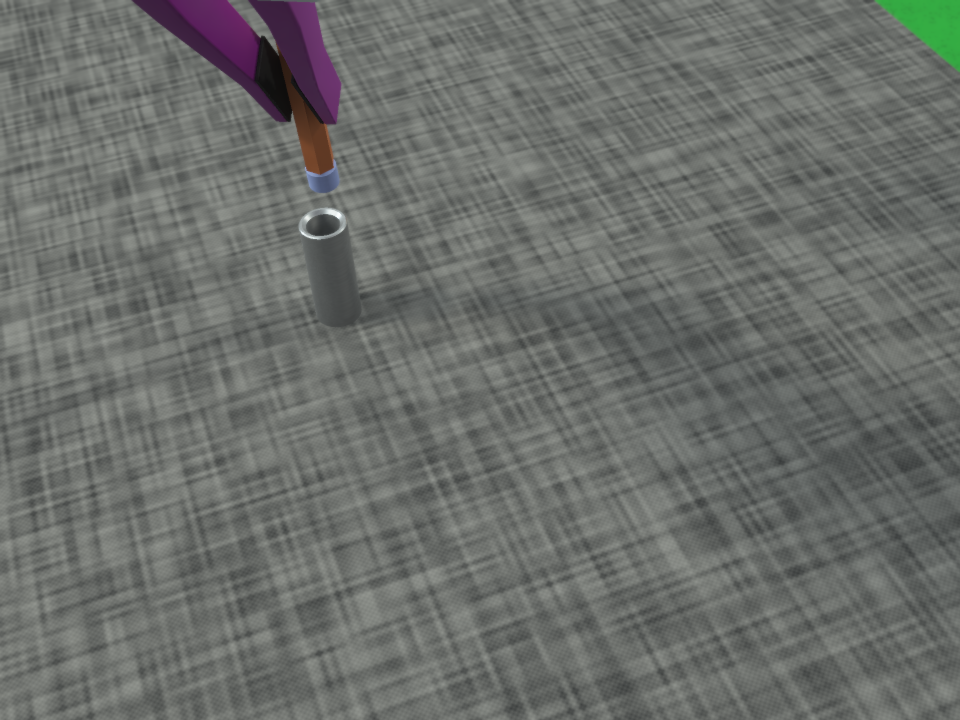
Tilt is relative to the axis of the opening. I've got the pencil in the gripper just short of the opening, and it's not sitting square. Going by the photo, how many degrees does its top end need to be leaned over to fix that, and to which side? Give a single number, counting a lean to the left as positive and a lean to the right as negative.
-2.1°

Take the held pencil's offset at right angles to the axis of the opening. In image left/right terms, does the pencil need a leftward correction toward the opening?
Yes

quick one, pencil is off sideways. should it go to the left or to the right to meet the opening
to the left

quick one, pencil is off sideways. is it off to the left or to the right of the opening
to the right

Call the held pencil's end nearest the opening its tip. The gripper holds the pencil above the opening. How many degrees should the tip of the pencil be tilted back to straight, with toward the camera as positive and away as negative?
+6.4°

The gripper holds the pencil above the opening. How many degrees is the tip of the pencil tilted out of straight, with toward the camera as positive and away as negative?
-6.4°

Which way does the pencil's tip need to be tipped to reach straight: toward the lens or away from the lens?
Toward the lens, by 6.4°.
